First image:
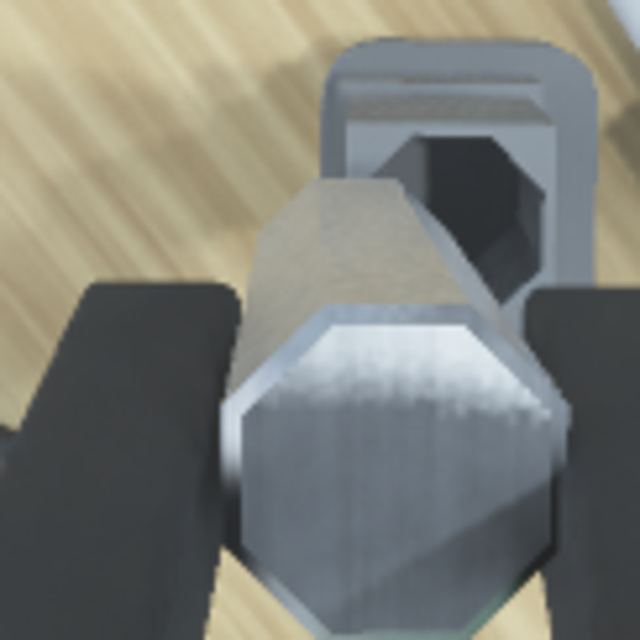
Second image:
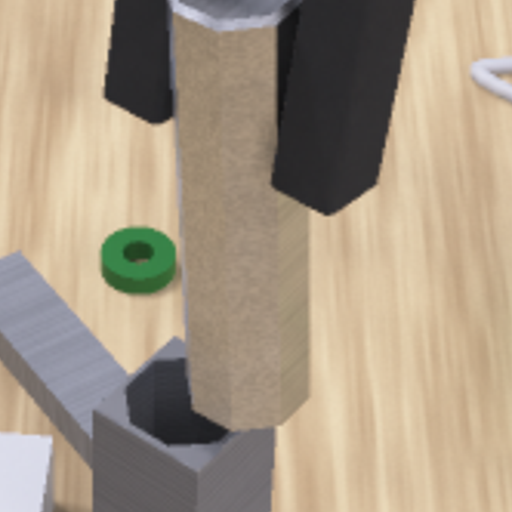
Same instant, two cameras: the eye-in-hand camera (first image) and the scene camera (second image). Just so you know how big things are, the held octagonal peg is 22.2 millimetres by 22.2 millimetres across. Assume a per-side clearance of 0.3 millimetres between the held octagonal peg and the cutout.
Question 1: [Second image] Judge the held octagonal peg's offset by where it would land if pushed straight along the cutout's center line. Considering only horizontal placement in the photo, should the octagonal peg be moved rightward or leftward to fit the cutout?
It should be moved leftward.
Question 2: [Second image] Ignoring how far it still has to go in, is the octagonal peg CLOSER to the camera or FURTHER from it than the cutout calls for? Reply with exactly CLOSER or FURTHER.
CLOSER
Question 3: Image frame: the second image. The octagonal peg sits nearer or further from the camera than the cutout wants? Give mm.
Nearer, 3.4 mm.
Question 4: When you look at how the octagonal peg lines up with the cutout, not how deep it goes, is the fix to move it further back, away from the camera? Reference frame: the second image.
Yes
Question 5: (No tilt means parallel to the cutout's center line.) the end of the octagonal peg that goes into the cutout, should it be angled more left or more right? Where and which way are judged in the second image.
left
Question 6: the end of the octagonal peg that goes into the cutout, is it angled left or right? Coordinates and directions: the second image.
right
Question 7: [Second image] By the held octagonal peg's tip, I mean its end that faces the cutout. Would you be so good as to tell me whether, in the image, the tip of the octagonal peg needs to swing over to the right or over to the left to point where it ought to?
It needs to swing 3° over to the left.
